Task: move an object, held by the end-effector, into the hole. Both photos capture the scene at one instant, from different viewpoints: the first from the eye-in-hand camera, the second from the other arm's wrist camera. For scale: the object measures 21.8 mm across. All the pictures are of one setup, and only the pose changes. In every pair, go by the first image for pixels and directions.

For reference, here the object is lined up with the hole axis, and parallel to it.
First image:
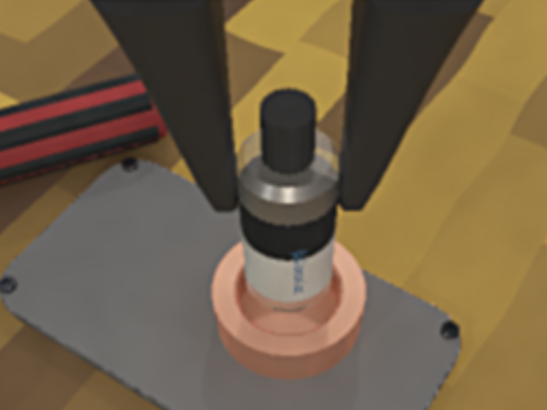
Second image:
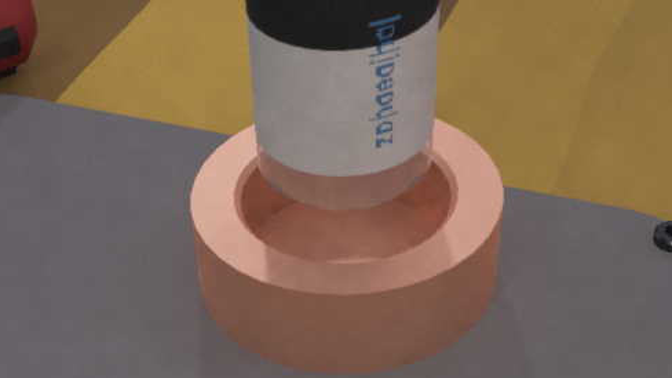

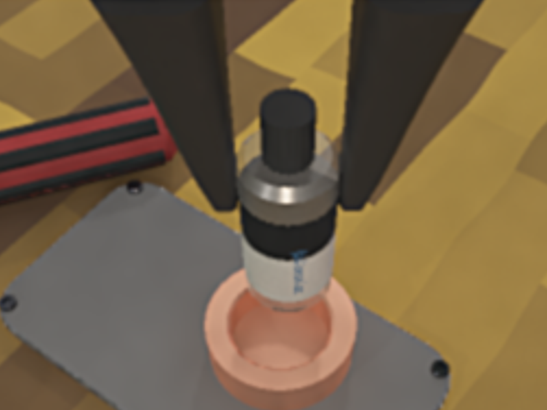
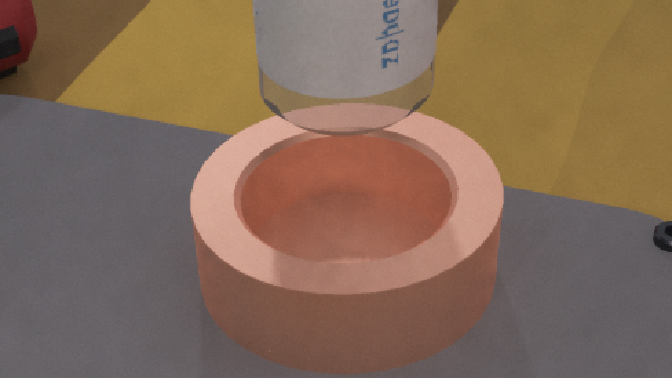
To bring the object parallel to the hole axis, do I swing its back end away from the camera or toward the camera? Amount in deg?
0.0°
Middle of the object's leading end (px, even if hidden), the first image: x=288, y=280
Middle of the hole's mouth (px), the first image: x=280, y=321
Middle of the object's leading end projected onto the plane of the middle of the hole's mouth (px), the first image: x=288, y=301

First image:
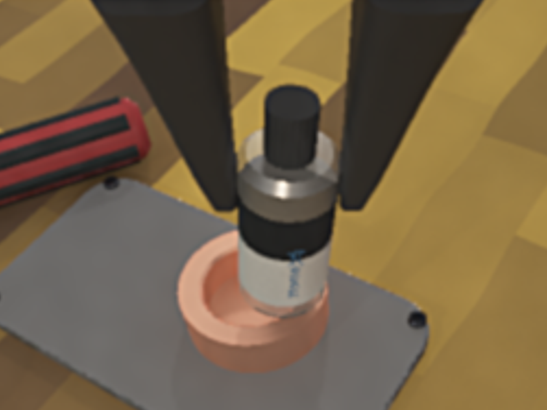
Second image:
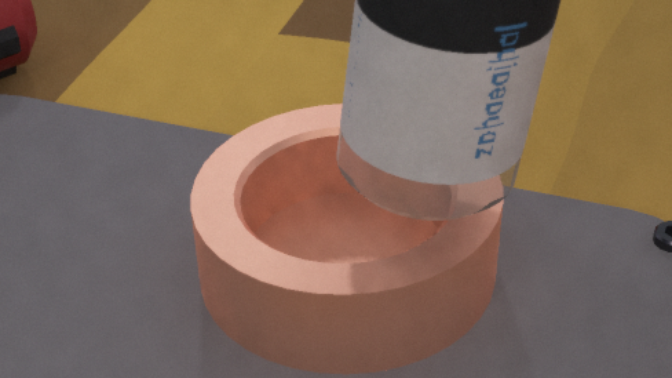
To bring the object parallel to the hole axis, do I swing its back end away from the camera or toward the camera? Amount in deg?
Away, 1.4°
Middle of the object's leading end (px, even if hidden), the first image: x=282, y=287
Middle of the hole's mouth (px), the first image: x=252, y=283
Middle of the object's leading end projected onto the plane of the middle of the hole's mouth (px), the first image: x=283, y=299

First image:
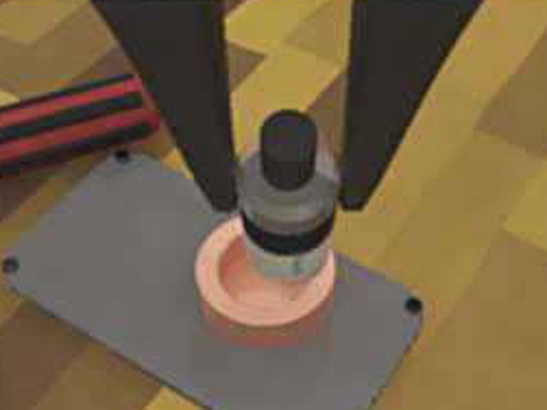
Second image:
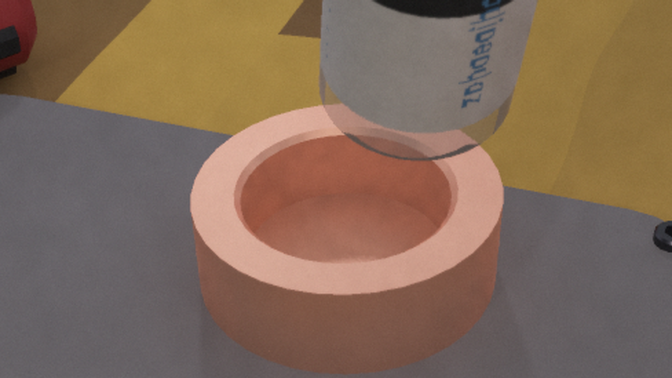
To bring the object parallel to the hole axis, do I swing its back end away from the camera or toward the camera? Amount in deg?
Away, 15.9°
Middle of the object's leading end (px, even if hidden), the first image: x=287, y=249
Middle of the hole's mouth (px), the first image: x=265, y=266
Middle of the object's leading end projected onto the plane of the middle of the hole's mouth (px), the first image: x=288, y=287

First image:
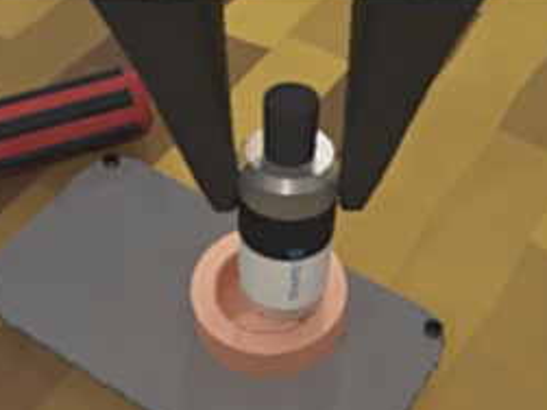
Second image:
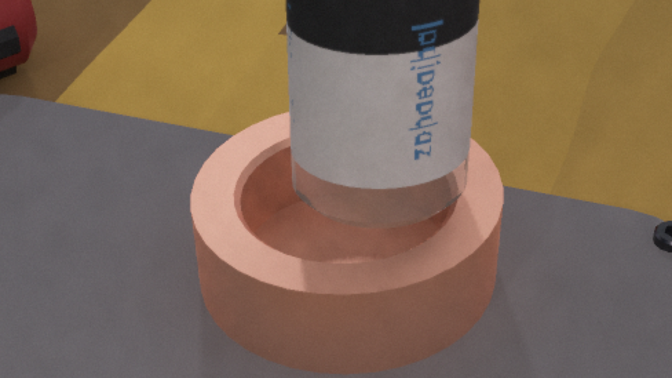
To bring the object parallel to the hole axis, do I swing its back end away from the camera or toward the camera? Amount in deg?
Toward, 6.7°
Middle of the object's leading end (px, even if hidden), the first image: x=283, y=292
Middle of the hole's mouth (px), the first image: x=268, y=286
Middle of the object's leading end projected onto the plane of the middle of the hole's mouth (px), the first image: x=283, y=295

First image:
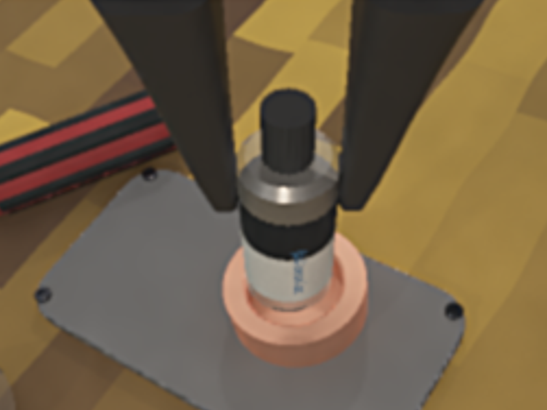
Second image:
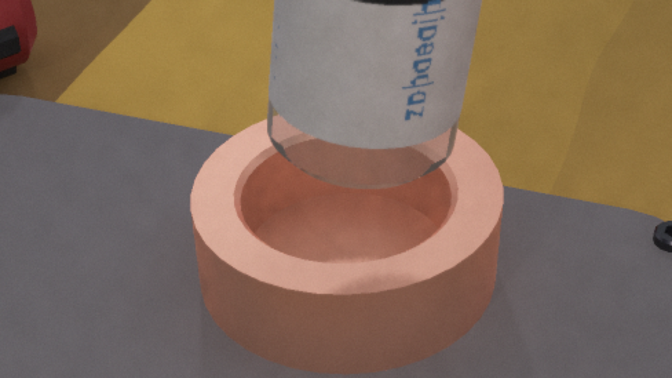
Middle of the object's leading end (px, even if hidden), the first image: x=288, y=280
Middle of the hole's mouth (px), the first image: x=293, y=281
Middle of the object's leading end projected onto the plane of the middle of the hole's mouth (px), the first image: x=294, y=305
